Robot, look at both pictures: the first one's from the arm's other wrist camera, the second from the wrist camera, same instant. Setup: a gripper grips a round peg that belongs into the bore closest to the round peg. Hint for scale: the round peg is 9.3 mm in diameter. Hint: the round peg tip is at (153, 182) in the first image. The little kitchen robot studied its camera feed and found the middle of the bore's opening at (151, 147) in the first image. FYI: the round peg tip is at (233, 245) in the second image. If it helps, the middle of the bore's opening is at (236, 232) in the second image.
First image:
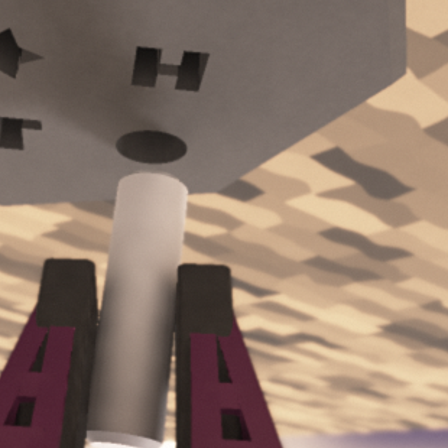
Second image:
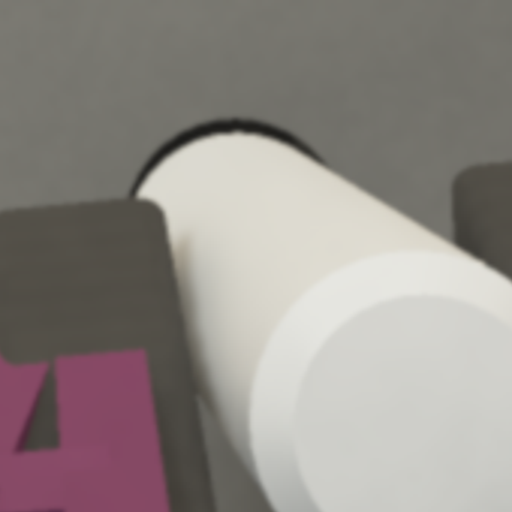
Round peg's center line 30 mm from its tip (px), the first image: (125, 415)
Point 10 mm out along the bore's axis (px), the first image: (147, 215)
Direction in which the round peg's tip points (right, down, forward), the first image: [0.15, -0.86, 0.49]
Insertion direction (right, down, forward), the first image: [0.09, -0.87, 0.48]
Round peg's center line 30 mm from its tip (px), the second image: (395, 400)
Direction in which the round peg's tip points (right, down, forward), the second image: [-0.03, 0.07, 1.00]
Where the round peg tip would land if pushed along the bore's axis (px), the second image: (221, 229)
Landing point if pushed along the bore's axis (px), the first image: (155, 148)
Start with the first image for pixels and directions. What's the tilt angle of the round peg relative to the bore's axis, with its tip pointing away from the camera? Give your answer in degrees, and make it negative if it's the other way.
1
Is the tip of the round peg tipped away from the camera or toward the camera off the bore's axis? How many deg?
Away, 1°
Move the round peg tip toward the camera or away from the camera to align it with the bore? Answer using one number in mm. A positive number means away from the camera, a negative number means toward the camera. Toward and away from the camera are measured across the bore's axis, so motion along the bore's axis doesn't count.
-0.2
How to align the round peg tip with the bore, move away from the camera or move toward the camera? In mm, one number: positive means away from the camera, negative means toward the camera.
-0.2
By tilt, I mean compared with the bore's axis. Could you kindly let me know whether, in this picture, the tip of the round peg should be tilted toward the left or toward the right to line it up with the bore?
The tip should be tilted toward the left.
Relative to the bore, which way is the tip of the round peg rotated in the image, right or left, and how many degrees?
Right, 3 degrees
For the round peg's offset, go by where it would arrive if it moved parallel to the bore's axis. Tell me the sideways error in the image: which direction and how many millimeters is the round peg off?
Right, 0.6 mm
